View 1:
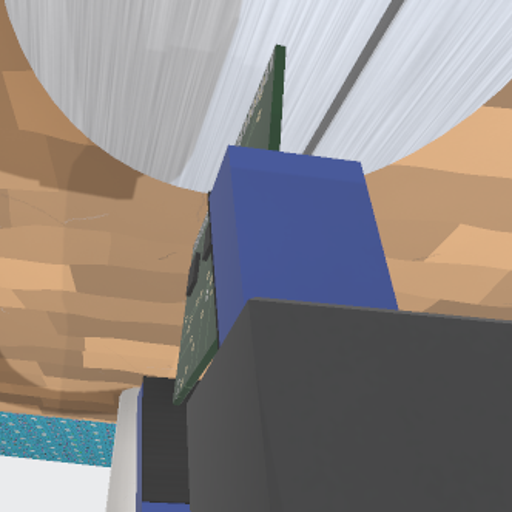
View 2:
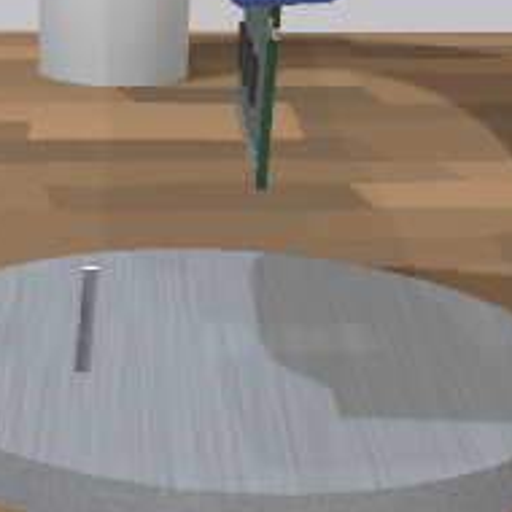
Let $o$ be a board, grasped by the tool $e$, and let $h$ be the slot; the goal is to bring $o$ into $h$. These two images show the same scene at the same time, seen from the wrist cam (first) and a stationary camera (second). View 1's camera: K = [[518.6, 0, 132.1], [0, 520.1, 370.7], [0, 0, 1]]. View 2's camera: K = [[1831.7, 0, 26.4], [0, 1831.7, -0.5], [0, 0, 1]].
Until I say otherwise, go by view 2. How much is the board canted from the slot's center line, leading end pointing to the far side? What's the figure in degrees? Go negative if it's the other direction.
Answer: 0
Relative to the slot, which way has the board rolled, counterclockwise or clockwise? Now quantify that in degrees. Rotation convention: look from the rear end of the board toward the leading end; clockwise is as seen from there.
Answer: 0 degrees
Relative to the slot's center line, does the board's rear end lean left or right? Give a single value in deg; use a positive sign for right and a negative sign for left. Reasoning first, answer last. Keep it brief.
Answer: Leading end at (249, 148)
20 mm back along its center line: (259, 27)
If it were straight, that would be at (254, 27)
The difference has a component of 5.5 px right
At about 6.28 px/mm, that's 5.5 / 6.28 = 0.9 mm
Its rear end leans asin(0.9 / 20) = 3° that way, so its leading end points left
Answer: 3
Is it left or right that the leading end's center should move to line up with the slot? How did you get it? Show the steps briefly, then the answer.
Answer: Leading end at (249, 148), slot at (87, 315)
Gap along the axis ≈ 29.2 mm
Pushed straight in, it lands at (243, 321)
Its miss has a component of 155.9 px right
Scale that way ≈ 6.08 px/mm
Offset = 155.9 / 6.08 = 25.6 mm
Answer: Left
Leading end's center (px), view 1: (229, 168)
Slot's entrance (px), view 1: (346, 88)
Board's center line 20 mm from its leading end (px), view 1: (219, 254)
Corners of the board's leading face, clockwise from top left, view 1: (274, 46), (284, 49), (200, 245), (194, 243)
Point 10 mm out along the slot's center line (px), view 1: (349, 121)
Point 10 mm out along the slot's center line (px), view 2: (88, 257)
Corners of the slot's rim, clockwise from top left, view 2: (84, 267), (97, 268), (90, 371), (75, 371)
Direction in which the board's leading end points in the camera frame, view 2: [-0.06, 0.98, 0.16]
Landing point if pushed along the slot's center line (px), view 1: (234, 63)
